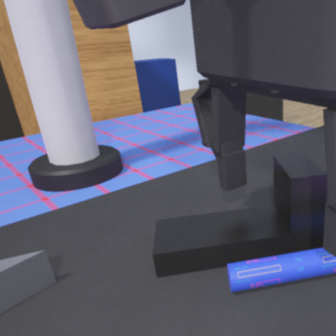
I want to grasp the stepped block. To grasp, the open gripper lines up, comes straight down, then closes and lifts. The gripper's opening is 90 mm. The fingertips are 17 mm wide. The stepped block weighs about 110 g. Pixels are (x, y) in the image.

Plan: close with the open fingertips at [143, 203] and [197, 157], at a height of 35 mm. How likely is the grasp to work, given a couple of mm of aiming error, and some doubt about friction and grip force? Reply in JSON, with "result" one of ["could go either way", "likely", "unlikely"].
{"result": "unlikely"}
